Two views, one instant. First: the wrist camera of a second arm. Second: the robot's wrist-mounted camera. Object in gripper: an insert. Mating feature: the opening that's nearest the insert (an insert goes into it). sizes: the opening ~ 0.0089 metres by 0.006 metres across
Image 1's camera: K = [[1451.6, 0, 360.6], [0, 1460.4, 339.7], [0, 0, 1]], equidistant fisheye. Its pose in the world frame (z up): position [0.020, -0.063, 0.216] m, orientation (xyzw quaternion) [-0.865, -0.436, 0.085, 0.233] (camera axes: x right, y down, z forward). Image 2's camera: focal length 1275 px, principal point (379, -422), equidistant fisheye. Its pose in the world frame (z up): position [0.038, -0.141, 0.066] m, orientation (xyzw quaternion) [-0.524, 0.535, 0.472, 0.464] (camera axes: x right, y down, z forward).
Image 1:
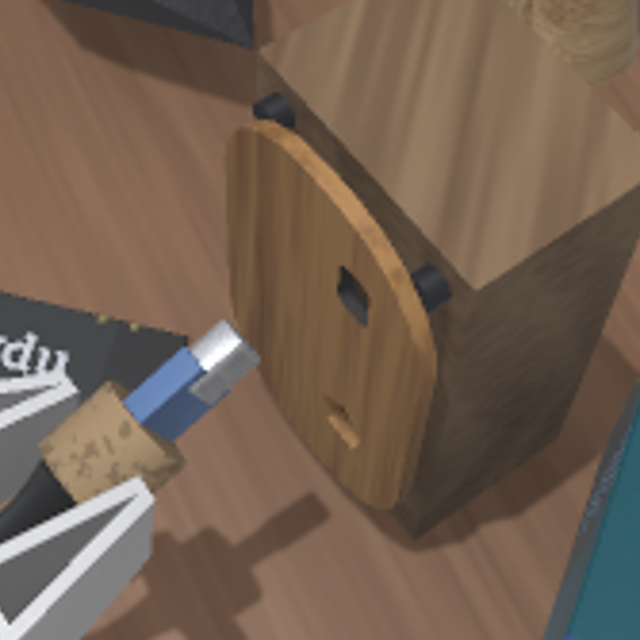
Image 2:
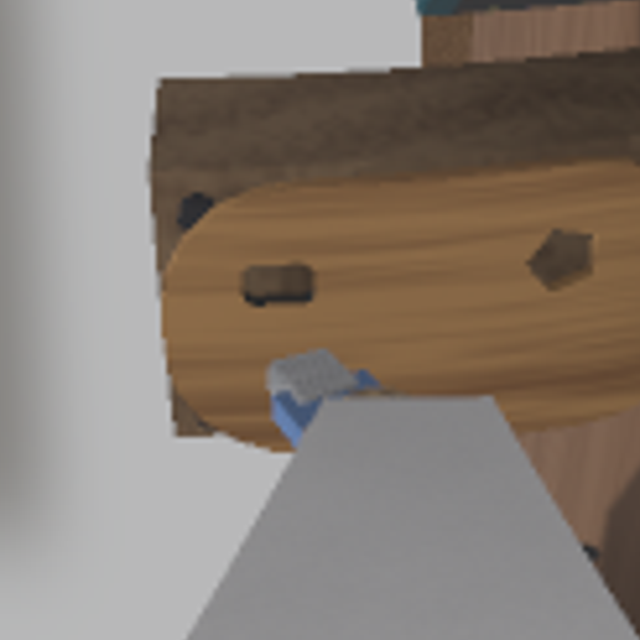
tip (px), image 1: (243, 338)
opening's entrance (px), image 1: (353, 296)
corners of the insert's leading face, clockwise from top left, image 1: (221, 315), (240, 333), (264, 361), (245, 344)
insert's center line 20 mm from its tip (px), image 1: (120, 447)
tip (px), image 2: (298, 371)
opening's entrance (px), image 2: (278, 284)
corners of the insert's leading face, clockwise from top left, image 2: (265, 362), (329, 345), (331, 379), (268, 396)
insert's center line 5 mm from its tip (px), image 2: (317, 392)
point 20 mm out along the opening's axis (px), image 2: (288, 376)
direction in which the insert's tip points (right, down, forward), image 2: [-0.46, 0.02, 0.89]
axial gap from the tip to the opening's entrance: 13.9 mm
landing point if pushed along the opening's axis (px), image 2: (291, 308)
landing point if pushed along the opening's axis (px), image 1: (334, 281)
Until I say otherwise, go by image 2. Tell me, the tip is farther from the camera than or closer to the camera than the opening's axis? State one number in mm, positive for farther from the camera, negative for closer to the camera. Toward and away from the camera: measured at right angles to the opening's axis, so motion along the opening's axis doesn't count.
3.7
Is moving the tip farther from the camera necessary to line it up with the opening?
no
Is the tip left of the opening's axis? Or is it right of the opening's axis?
right
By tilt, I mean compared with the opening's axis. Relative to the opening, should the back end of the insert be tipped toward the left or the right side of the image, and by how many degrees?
Toward the left side, 21 degrees
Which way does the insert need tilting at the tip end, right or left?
Right
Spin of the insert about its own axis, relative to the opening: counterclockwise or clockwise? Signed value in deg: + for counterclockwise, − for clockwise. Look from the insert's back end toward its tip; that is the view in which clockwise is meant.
0
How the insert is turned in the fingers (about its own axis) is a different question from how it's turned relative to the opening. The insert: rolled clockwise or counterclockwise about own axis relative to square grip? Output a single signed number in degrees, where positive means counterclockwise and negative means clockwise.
0
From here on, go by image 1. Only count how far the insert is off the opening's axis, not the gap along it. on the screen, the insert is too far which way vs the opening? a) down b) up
b
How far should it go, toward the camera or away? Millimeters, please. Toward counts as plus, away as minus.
+2.8 mm
